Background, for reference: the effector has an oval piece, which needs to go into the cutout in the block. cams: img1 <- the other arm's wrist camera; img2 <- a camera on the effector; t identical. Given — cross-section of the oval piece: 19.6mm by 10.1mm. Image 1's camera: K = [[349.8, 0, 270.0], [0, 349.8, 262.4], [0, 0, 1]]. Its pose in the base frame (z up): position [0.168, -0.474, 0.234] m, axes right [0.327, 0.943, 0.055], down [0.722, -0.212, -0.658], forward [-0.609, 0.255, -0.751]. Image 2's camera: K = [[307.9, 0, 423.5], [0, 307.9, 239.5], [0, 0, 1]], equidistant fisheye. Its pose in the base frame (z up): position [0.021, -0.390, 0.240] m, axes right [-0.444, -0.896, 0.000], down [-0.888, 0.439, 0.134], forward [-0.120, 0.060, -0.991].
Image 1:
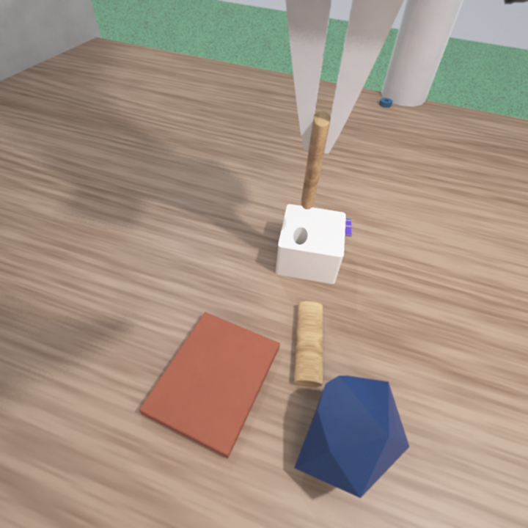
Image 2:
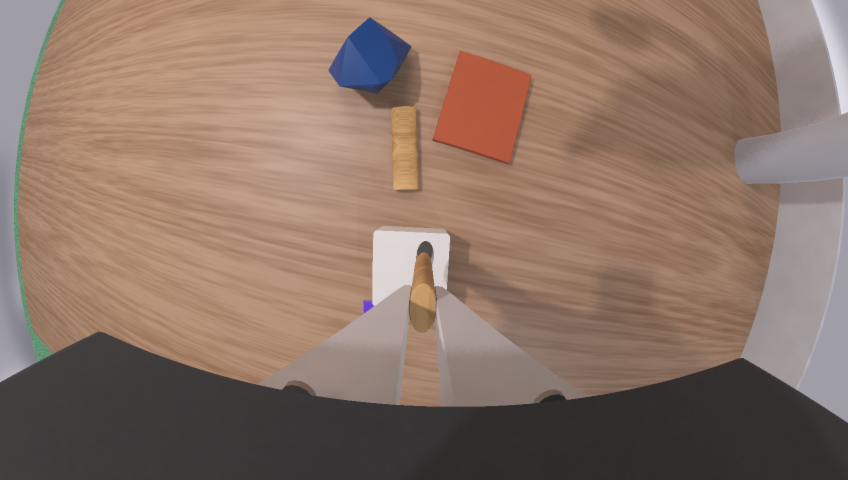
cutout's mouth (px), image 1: (300, 235)
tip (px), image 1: (307, 201)
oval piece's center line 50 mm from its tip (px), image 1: (318, 139)
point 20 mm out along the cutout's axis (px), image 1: (303, 217)
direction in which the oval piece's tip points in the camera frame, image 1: [-0.05, 0.66, 0.75]
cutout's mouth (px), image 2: (425, 256)
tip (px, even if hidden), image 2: (423, 269)
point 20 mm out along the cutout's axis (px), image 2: (425, 262)
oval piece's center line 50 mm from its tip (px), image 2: (422, 296)
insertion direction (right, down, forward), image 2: [0.00, -0.13, 0.99]
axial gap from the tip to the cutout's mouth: 34.7 mm
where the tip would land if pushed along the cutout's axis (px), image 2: (423, 257)
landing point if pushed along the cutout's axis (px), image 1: (302, 235)
